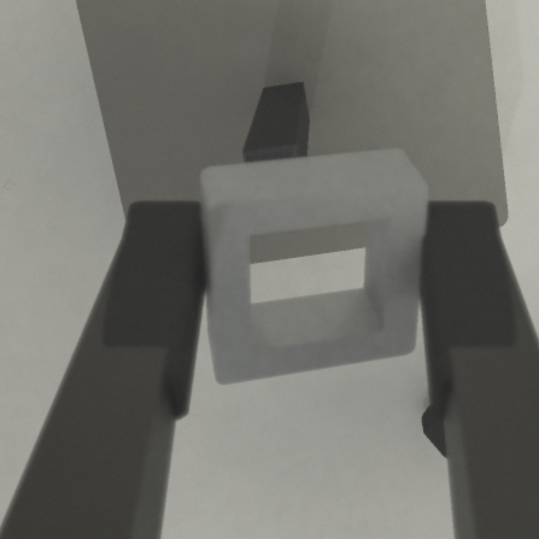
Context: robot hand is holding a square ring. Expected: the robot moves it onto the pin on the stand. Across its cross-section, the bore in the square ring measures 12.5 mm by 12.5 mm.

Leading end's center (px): (304, 243)
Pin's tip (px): (273, 174)
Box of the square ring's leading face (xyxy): [199, 145, 404, 337]
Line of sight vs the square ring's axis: 37°
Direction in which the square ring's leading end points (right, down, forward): [-0.25, -0.39, 0.89]
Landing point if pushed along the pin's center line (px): (309, 163)
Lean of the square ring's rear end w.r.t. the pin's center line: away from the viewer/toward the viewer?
Away
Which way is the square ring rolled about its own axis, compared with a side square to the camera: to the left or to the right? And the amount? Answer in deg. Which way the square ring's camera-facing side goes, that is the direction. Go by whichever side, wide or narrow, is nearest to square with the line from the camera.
Right, 18°
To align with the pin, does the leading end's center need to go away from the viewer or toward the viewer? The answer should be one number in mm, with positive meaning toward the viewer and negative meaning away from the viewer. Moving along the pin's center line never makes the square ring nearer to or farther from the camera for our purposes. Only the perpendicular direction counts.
-2.1
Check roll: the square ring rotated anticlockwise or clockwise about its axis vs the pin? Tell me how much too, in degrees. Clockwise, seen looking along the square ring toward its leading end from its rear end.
Clockwise, 9°
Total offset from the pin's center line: 4.8 mm
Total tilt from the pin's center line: 17°
